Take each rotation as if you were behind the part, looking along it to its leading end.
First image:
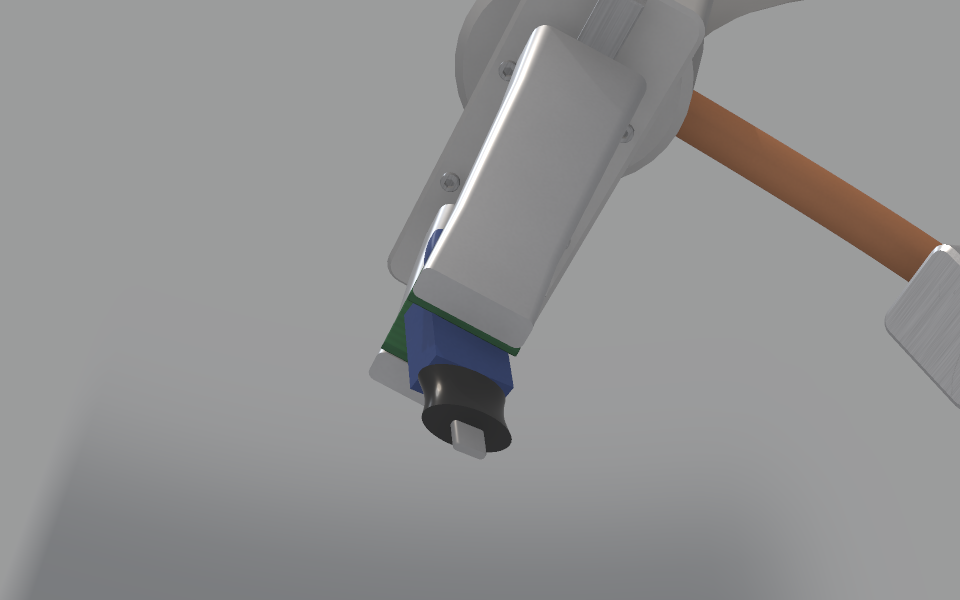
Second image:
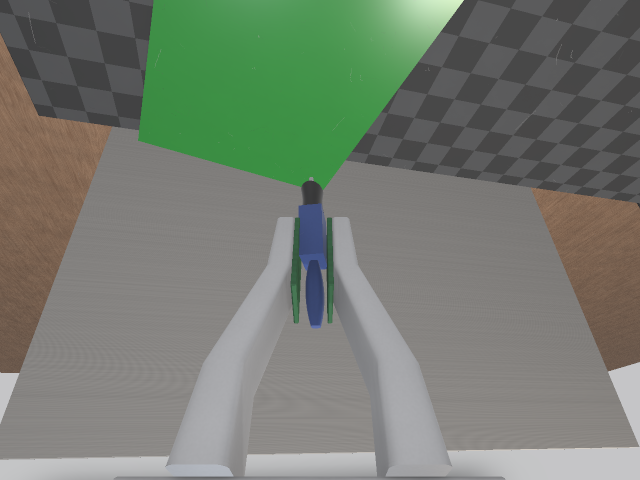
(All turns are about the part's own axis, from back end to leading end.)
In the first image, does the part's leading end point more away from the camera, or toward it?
Toward
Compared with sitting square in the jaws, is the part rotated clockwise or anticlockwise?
Anticlockwise
